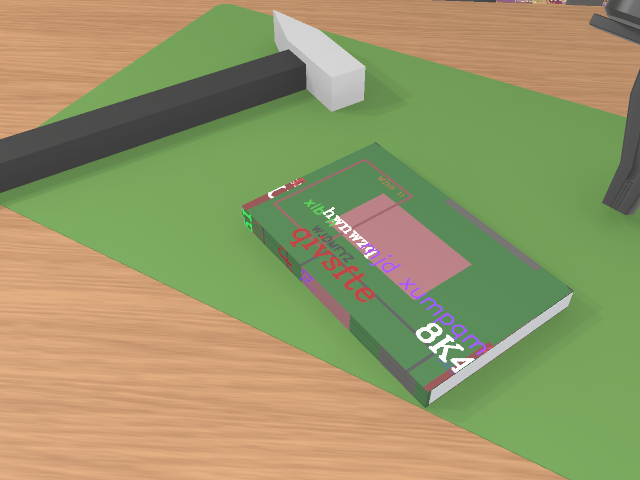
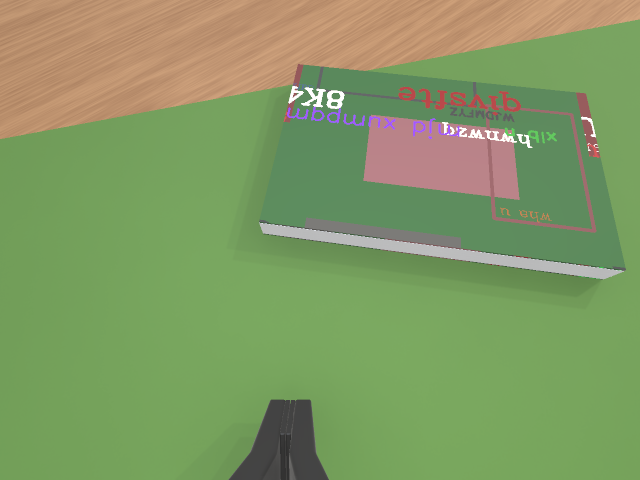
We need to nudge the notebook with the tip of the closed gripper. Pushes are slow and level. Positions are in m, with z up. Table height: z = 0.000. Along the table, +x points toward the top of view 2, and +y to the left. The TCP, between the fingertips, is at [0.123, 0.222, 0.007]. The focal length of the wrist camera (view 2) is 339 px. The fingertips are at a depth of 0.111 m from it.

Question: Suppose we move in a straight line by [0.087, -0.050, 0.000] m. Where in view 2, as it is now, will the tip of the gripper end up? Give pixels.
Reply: [414, 195]

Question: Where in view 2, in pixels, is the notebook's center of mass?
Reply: [433, 160]

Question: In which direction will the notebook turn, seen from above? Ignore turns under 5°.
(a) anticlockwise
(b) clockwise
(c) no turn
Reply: c

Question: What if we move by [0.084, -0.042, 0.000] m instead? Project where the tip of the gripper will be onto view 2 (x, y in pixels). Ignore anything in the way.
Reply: [395, 201]

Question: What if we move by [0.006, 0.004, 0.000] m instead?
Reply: [279, 405]
